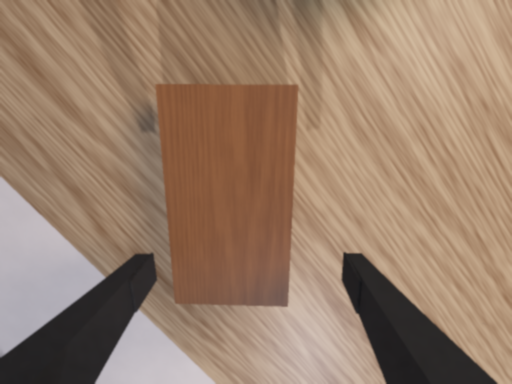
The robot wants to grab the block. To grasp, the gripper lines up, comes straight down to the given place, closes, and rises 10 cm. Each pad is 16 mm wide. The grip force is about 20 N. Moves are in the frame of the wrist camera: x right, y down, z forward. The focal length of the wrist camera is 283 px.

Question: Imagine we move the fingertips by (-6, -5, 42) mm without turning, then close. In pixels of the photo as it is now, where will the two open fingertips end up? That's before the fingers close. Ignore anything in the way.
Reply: (169, 241) and (313, 241)

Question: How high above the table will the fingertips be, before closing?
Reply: 20 mm

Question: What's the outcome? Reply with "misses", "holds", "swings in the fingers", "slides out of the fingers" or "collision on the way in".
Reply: holds

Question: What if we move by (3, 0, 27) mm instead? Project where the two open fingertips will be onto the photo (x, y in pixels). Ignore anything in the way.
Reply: (175, 254) and (332, 253)

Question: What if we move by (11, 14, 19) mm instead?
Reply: (186, 281) and (351, 282)

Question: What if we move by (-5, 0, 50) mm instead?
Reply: (174, 247) and (312, 246)

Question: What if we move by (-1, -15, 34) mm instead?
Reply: (173, 227) and (324, 227)

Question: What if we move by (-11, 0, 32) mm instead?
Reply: (155, 252) and (307, 252)

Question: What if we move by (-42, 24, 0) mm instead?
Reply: (73, 312) and (257, 313)

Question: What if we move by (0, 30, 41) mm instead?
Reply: (177, 295) and (322, 296)

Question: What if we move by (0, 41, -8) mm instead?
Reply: (150, 355) and (347, 357)
